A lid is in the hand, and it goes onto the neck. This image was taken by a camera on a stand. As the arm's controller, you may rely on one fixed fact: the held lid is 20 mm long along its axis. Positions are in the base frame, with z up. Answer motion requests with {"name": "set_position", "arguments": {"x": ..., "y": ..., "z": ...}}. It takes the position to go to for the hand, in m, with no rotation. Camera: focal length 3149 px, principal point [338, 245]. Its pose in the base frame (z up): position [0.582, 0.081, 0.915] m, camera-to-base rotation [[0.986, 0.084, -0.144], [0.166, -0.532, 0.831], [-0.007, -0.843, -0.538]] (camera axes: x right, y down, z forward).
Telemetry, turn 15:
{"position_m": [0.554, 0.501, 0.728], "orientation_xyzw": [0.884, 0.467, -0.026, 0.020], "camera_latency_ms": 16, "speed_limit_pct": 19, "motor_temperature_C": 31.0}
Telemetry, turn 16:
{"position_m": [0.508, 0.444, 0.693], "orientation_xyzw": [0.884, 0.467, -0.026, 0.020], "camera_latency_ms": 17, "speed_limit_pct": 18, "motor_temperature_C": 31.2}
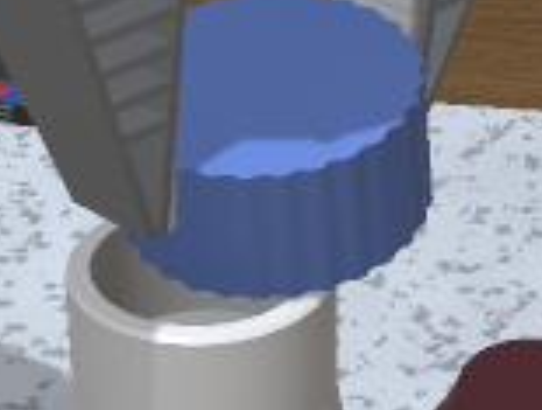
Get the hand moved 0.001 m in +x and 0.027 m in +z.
{"name": "set_position", "arguments": {"x": 0.509, "y": 0.444, "z": 0.720}}
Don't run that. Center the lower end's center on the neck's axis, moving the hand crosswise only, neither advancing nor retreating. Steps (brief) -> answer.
Now at [0.508, 0.444, 0.693]
Move by [-0.008, -0.013, 0.000]
x: 0.508 - 0.008 = 0.500
y: 0.444 - 0.013 = 0.431
z: 0.693 + 0.000 = 0.693
=> {"name": "set_position", "arguments": {"x": 0.500, "y": 0.431, "z": 0.693}}
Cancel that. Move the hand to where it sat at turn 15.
{"name": "set_position", "arguments": {"x": 0.554, "y": 0.501, "z": 0.728}}
